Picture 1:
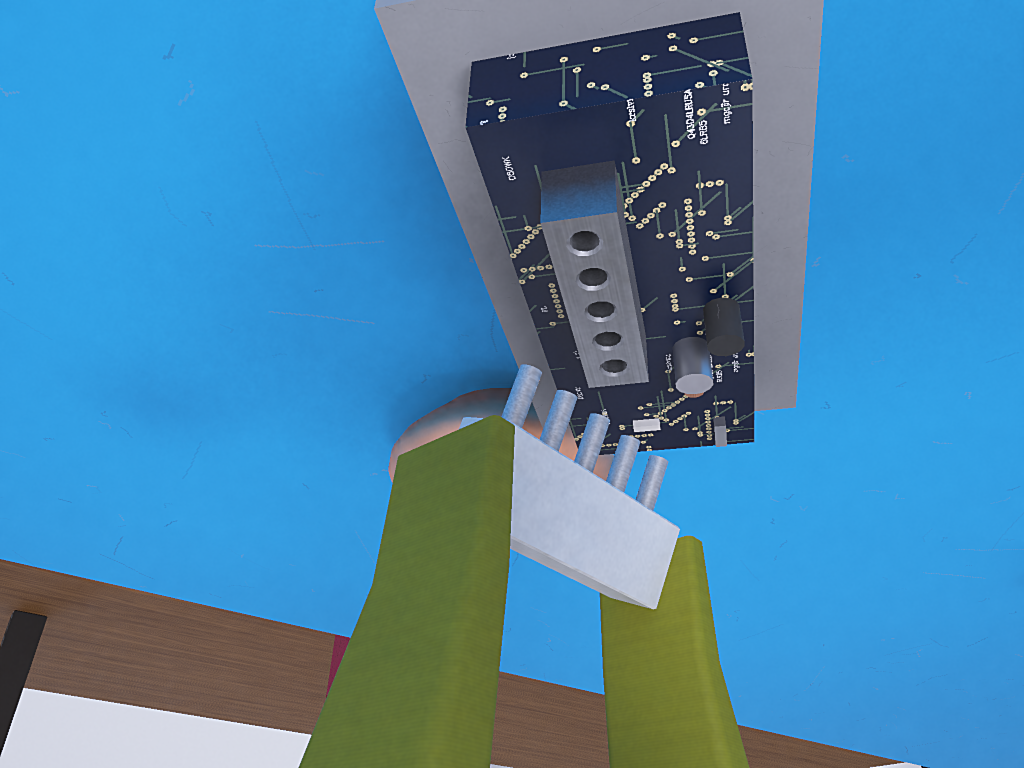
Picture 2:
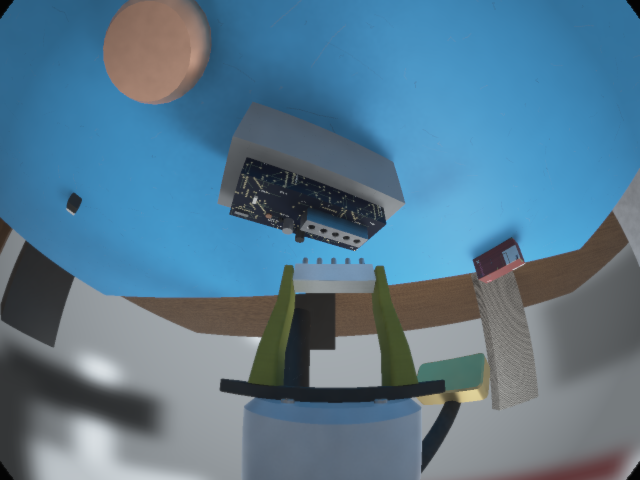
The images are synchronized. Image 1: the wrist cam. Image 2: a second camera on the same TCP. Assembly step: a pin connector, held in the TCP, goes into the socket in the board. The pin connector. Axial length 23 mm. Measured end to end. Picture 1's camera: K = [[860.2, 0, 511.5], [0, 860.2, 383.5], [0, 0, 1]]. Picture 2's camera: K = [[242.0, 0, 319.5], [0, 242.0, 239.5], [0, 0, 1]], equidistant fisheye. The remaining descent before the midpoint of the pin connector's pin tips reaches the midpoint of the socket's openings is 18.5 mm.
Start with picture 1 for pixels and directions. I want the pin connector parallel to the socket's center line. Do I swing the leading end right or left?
left
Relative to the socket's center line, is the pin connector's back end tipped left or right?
left
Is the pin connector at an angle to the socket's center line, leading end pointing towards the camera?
yes
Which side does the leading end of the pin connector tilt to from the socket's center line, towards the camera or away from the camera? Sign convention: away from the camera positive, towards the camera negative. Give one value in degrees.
-14
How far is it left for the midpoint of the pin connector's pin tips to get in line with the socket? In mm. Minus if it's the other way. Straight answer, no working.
-0.6
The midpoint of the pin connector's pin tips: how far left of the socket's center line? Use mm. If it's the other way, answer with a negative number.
0.6
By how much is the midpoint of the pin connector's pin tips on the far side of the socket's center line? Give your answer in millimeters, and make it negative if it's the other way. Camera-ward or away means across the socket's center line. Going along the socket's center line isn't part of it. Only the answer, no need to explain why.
1.8
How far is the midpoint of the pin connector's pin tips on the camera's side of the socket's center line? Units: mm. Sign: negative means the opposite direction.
-1.8
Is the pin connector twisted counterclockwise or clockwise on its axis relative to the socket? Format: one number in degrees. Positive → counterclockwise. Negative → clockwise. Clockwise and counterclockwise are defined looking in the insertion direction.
27
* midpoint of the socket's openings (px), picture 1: [601, 311]
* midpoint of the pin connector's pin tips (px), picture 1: [600, 417]
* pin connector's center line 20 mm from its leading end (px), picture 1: [556, 545]
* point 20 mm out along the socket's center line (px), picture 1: [604, 419]
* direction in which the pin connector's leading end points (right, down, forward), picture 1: [0.34, -0.90, 0.28]
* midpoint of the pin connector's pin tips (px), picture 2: [333, 259]
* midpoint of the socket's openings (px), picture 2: [335, 234]
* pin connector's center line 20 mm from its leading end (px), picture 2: [334, 283]
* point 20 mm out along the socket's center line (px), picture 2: [335, 263]
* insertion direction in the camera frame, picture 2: [0.02, -0.83, 0.56]
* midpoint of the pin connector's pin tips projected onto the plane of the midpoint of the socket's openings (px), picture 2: [333, 233]
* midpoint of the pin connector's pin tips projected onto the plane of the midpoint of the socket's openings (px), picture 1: [597, 319]
